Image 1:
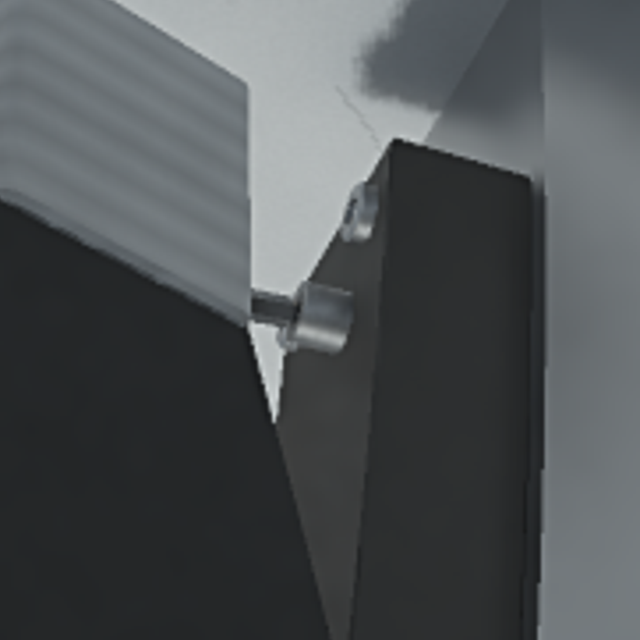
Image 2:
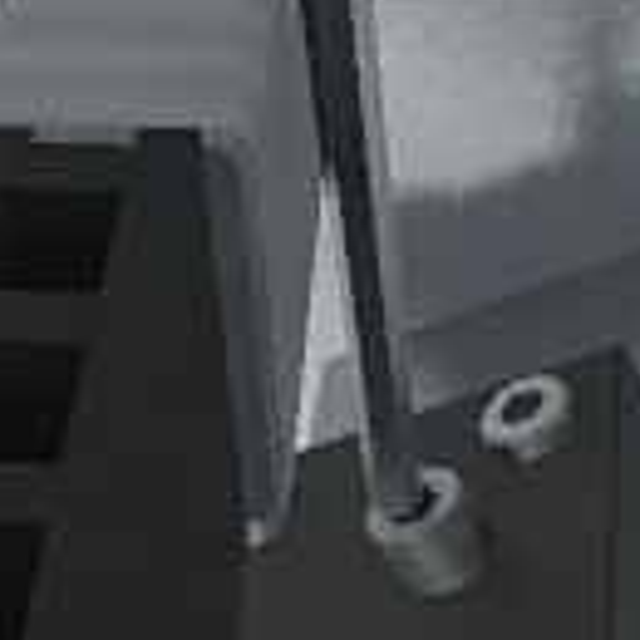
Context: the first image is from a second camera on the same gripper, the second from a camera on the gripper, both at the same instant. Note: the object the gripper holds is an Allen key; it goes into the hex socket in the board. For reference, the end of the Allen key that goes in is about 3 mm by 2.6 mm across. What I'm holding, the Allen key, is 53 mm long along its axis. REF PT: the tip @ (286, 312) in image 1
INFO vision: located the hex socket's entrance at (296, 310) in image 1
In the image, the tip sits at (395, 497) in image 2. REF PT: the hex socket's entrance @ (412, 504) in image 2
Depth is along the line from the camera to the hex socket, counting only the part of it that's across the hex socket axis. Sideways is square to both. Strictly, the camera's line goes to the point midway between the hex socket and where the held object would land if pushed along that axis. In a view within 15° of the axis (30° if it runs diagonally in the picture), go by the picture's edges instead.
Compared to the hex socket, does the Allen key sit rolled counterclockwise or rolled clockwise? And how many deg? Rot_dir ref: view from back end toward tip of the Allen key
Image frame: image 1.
Hard to tell from this view: somewhere between 20 degrees clockwise and 12 degrees counterclockwise. I'd look again from closer, or from another side.
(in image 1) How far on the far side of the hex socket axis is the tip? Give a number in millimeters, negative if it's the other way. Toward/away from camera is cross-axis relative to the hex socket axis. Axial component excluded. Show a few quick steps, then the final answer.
Image 1: tip at (286, 312), hex socket at (296, 310)
Image 2: tip at (395, 497), hex socket at (412, 504)
Let g be the gap along the axis, d the offset away from image 1's camera, and s the offset downward in image 1
s ≈ 0.4 mm
In image 1 it looks 0.9 mm out along the axis: 0.98 g + 0.22 d = 0.9
In image 2 it looks -0.6 mm across the axis (right is positive): -0.43 d - 0.9 s = -0.6
Solving: g = 0.8 mm, d = 0.6 mm
Final answer: +0.6
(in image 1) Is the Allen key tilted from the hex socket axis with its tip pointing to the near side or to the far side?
Far side
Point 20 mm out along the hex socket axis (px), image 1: (90, 253)
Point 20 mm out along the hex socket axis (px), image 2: (235, 251)
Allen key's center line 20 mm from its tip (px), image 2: (375, 332)
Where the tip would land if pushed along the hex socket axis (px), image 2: (402, 507)
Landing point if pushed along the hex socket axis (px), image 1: (294, 314)
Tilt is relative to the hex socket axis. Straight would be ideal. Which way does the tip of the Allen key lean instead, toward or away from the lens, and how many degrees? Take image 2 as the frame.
Away from the lens, 33°
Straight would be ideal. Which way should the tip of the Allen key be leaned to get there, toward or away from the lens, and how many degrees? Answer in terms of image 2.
Toward the lens, 33°
